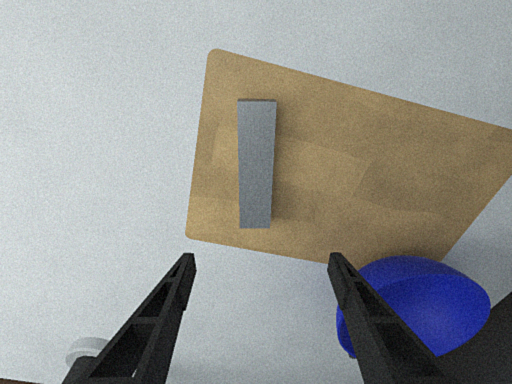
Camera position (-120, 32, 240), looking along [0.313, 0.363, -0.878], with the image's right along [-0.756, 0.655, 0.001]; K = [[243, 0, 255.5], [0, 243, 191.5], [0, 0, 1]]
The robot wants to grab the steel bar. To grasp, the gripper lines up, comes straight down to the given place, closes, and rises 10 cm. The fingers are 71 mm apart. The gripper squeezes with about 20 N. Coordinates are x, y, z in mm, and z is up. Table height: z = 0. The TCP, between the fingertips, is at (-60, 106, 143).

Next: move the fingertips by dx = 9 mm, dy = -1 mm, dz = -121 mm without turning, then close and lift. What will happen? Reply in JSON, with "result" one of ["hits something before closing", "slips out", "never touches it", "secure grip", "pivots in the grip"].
{"result": "never touches it"}

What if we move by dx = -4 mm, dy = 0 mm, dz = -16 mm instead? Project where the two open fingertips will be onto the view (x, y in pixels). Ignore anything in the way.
(206, 238) and (327, 237)

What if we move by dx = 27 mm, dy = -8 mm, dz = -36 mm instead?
(171, 236) and (274, 236)

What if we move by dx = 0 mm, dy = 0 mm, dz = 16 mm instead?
(188, 286) and (337, 286)

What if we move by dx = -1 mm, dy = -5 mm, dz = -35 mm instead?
(203, 217) and (312, 217)
